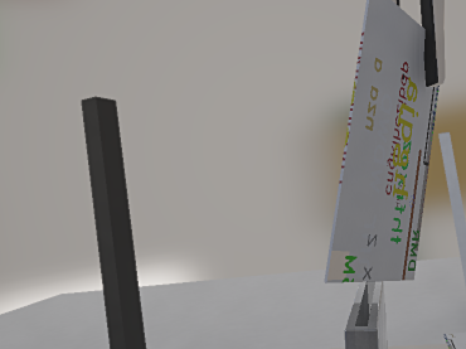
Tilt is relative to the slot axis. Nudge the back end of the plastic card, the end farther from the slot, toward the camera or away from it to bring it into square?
Toward the camera

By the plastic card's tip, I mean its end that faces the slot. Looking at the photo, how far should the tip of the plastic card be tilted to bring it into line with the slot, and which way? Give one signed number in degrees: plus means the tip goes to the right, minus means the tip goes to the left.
12°

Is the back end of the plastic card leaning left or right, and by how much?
Right, 12°

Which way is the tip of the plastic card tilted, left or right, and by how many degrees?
Left, 12 degrees

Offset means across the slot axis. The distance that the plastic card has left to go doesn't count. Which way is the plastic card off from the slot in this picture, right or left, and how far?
Right, 3 mm
